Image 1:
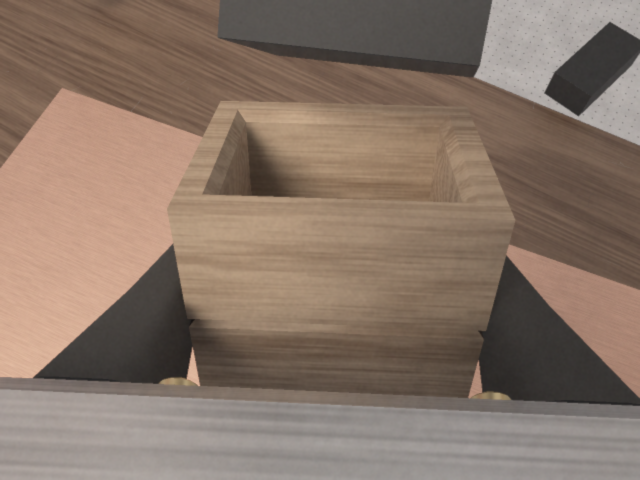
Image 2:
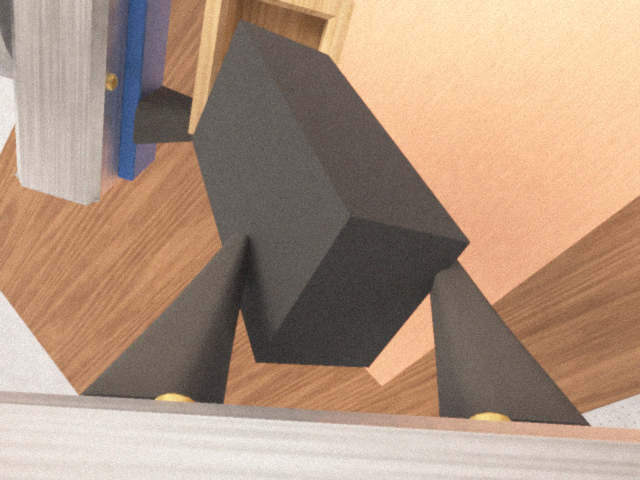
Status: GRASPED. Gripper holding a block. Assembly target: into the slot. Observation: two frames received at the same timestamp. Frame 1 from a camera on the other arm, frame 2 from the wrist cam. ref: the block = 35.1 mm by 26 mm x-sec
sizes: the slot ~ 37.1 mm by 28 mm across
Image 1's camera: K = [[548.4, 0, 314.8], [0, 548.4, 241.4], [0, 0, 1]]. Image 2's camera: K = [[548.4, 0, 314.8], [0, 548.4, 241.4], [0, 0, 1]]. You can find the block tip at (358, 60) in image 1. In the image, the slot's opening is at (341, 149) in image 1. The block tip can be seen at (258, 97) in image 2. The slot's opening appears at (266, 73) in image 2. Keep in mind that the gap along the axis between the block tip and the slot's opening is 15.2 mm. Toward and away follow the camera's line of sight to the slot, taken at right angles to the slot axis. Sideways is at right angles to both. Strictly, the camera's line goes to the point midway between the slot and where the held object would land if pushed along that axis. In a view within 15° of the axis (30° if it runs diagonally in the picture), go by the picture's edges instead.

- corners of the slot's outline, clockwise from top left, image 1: (245, 113), (440, 118), (465, 196), (216, 188)
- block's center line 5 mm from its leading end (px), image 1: (363, 25)
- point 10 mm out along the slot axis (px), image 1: (343, 92)
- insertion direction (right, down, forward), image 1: [0.00, 0.81, 0.59]
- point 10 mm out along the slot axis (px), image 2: (262, 83)
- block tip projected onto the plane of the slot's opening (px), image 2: (264, 80)
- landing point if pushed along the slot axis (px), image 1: (354, 150)
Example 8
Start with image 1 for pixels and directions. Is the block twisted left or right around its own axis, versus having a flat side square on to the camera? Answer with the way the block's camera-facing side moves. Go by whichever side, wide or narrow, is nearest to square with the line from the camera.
left
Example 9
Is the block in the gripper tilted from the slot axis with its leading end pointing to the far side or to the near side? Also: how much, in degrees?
21° to the near side
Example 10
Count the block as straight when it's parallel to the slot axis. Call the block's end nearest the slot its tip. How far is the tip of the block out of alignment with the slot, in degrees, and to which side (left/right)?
5 degrees, left
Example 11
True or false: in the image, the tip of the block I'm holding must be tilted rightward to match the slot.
True
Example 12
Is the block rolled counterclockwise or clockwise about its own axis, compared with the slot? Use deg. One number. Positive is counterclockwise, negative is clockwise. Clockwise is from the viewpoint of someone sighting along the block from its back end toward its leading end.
-12
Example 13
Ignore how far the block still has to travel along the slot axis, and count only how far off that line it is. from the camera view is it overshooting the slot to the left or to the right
to the right
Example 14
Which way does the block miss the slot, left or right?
right
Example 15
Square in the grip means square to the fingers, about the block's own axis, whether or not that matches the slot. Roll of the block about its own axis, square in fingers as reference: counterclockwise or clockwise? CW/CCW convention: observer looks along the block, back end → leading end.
clockwise
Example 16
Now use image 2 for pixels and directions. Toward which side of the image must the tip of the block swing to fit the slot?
Right
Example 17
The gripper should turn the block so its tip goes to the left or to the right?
So the tip goes to the right.
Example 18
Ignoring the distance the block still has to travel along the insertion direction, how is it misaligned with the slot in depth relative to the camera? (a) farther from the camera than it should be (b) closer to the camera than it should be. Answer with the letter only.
a
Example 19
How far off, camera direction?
2.2 mm too far from the camera.
